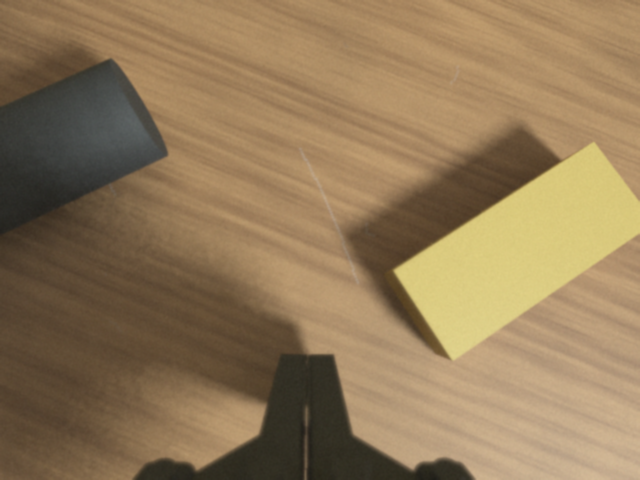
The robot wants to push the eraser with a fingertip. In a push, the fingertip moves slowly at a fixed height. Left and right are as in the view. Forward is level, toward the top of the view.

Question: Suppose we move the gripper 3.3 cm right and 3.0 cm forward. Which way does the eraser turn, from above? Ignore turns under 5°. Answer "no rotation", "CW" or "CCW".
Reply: CW
